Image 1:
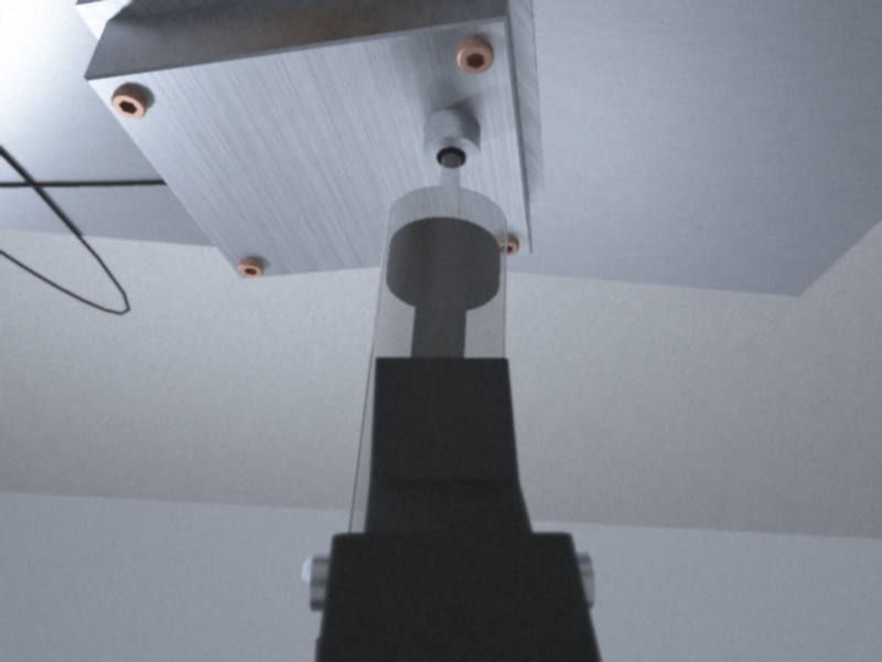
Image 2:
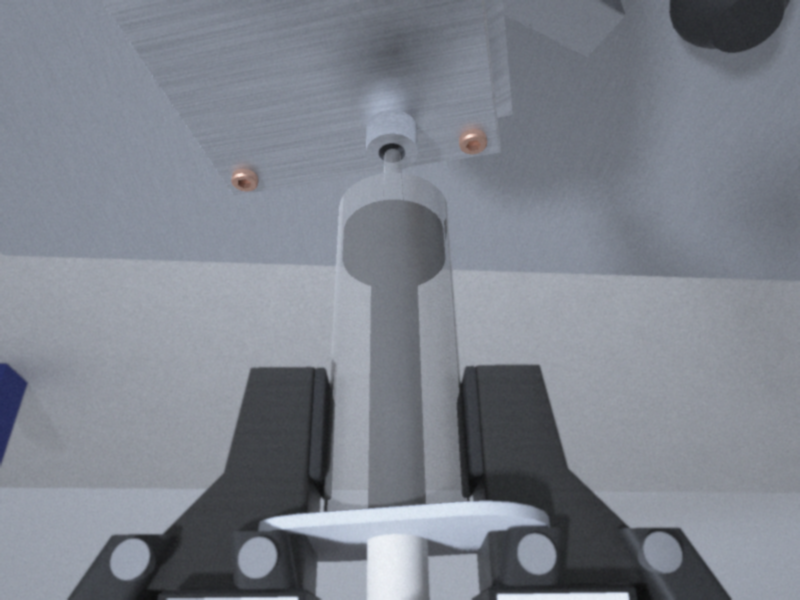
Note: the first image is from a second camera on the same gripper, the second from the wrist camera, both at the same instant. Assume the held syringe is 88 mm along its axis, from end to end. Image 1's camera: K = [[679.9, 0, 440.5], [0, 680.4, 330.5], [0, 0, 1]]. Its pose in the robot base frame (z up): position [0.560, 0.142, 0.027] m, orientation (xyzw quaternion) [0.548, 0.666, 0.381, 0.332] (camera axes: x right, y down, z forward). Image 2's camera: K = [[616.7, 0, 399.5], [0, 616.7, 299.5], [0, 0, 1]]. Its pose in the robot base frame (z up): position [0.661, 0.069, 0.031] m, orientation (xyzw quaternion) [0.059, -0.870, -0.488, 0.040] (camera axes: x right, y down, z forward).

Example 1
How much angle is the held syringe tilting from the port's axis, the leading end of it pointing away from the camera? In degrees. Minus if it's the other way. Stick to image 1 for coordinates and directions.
0
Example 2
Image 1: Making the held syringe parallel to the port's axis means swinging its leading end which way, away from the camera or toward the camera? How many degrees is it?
0°
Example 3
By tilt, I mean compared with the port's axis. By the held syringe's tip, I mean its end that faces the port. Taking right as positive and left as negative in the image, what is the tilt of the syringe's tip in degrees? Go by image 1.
2°
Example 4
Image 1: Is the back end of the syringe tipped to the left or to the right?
left
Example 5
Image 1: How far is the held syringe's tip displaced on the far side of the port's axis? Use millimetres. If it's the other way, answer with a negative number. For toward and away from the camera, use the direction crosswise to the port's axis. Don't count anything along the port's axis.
-0.1
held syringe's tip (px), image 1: (451, 159)
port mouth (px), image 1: (451, 157)
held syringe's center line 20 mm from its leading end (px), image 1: (444, 251)
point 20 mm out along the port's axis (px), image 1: (449, 250)
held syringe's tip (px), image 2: (392, 155)
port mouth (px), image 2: (391, 153)
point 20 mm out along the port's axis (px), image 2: (392, 233)
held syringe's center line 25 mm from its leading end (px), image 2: (393, 255)
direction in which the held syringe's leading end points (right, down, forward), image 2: [-0.02, -0.83, 0.55]
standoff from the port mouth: 0.5 mm
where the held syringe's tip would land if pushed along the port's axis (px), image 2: (392, 153)
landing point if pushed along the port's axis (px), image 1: (451, 157)
